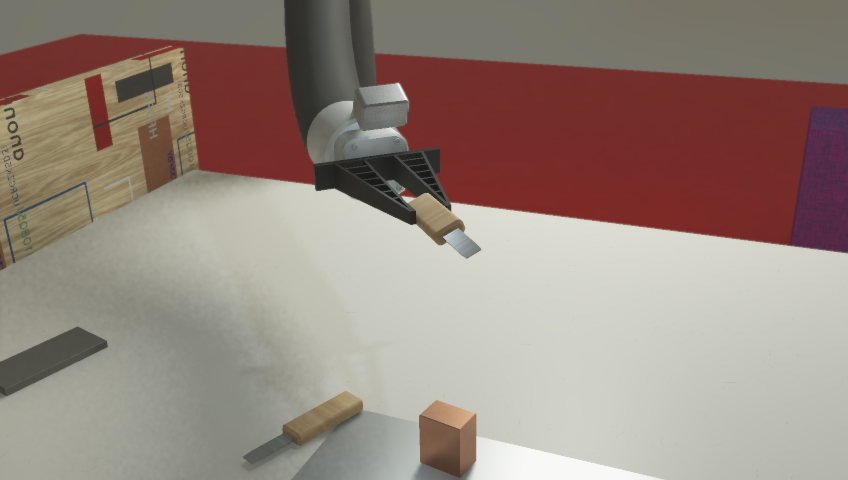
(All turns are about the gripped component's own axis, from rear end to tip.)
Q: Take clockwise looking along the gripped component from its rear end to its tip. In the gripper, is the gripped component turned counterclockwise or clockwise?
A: clockwise

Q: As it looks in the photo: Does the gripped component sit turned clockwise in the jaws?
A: no
